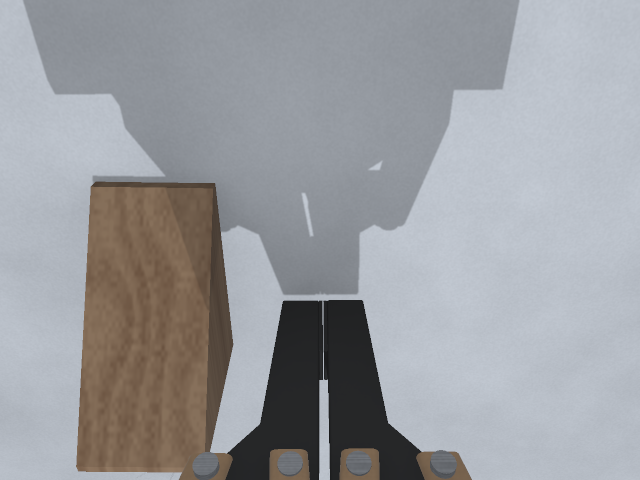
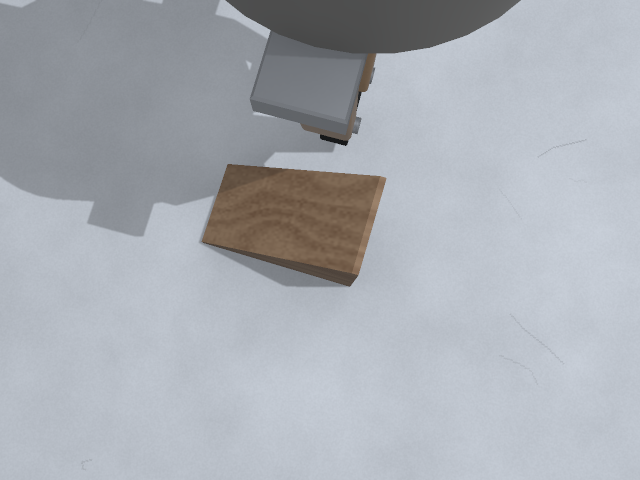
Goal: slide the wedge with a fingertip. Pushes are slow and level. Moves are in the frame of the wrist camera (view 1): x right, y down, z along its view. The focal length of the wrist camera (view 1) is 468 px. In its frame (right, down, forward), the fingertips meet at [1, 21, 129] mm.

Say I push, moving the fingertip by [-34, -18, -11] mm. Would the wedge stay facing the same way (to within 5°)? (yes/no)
no
